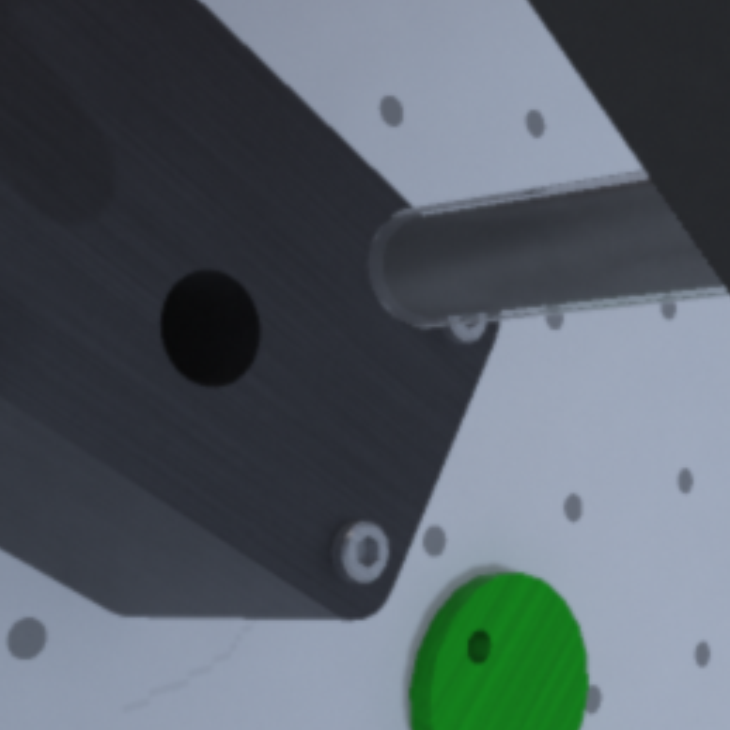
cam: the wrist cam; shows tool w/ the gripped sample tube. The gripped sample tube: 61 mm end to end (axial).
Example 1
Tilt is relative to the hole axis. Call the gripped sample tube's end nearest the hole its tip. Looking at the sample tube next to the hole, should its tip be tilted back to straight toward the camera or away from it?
Its tip should be tilted back toward the camera.
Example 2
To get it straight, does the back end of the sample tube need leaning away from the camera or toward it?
Away from the camera
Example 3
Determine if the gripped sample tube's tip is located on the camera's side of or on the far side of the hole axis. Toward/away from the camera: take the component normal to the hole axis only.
Camera's side
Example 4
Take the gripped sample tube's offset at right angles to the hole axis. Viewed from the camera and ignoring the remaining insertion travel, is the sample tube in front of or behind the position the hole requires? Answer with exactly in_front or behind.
in_front
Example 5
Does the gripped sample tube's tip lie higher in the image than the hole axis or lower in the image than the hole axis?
Higher
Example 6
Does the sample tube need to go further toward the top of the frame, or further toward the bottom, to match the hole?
Further toward the bottom
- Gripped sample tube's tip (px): [411, 269]
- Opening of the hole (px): [211, 328]
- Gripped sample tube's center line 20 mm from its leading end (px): [636, 238]
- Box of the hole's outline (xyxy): [160, 269, 260, 387]
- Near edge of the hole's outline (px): [160, 335]
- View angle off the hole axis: 39°
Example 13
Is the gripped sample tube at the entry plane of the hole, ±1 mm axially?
No
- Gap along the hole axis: 26 mm
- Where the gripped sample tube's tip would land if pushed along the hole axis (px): [160, 302]
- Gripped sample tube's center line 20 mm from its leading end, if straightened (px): [646, 237]
